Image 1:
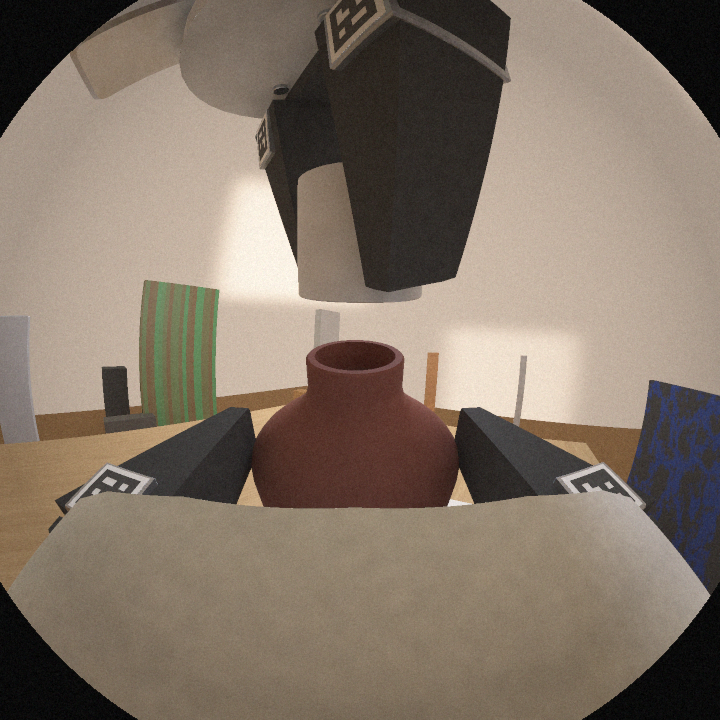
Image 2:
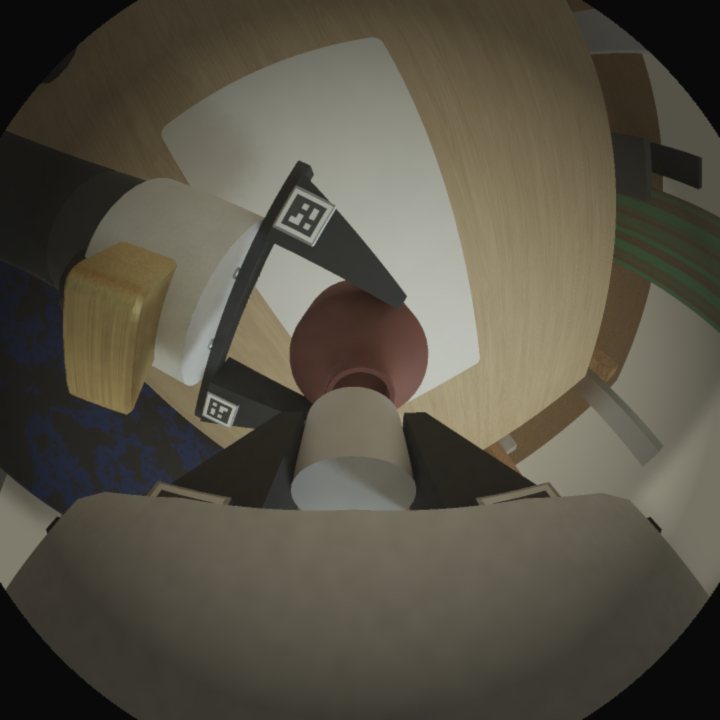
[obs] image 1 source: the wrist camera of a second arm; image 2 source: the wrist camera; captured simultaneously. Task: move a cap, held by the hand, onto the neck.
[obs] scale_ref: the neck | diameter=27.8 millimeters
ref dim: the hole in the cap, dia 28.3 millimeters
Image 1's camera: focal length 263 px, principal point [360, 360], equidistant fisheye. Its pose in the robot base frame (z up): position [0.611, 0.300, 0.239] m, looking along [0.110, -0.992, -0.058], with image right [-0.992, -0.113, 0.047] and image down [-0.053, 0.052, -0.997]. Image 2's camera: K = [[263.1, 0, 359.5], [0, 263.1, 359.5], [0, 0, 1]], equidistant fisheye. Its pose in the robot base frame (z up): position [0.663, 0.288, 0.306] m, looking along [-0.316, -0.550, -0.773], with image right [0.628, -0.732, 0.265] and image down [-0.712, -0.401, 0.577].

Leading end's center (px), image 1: [360, 293]
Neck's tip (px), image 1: [355, 354]
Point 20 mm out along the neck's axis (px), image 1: [355, 282]
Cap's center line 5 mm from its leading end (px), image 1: [360, 274]
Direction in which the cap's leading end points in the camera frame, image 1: [-0.01, 0.93, 0.37]
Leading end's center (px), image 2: [353, 426]
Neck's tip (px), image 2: [360, 398]
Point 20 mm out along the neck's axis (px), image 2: [361, 431]
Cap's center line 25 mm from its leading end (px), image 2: [353, 486]
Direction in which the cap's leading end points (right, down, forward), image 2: [-0.02, -0.42, 0.91]
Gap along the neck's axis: 17.4 mm
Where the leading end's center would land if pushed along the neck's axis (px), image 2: [353, 398]
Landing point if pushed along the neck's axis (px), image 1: [359, 357]
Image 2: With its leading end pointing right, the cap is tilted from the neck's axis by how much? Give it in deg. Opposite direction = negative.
0
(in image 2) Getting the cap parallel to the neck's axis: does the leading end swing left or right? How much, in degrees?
0°
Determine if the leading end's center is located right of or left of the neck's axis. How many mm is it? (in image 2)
Left, 2.6 mm
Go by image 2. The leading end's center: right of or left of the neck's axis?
Left
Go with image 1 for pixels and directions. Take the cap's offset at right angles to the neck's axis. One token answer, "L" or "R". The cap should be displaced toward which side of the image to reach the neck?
L
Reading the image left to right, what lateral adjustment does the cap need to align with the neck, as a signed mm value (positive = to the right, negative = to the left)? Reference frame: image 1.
-1.3 mm
